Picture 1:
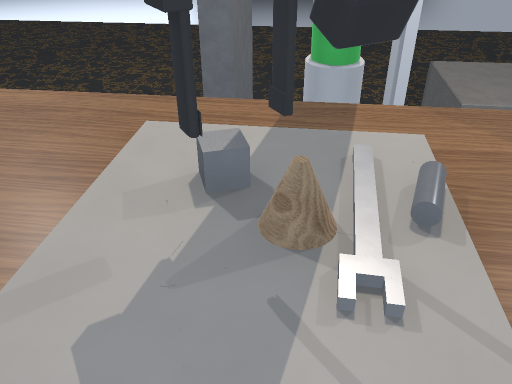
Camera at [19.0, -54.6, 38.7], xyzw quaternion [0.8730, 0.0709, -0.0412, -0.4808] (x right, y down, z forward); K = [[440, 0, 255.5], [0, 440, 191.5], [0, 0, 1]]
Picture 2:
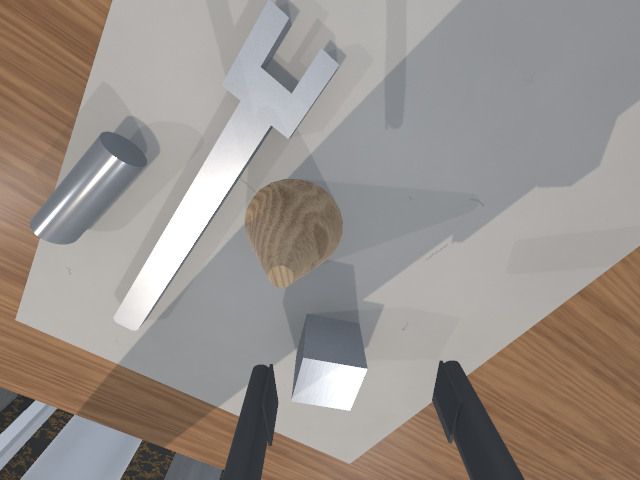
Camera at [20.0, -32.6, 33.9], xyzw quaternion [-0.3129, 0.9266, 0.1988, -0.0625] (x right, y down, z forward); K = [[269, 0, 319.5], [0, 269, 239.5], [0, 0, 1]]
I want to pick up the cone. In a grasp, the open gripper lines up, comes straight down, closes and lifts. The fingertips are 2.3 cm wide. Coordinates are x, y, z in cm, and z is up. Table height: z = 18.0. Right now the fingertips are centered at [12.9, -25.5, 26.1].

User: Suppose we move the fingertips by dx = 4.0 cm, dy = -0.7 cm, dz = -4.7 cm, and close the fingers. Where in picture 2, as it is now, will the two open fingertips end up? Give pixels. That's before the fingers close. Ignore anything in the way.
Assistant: [234, 265] and [358, 262]

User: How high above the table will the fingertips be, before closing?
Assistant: 3.3 cm

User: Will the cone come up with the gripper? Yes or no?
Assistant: Yes

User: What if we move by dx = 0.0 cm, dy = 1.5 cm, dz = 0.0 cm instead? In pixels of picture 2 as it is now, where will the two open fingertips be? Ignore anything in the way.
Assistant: [256, 402] and [409, 400]

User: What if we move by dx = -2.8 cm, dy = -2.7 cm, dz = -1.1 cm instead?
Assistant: [364, 356] and [515, 352]
